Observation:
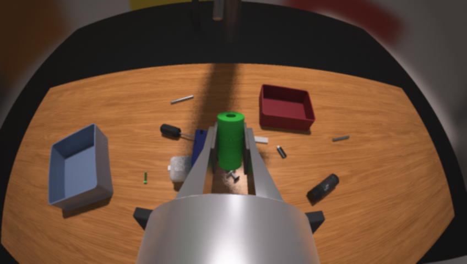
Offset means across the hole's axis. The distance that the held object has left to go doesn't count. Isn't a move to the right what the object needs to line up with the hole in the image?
Yes
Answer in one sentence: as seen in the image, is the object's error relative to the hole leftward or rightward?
Its error is leftward.
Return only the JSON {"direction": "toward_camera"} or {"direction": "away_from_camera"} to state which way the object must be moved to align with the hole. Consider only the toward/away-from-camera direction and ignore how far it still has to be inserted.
{"direction": "toward_camera"}
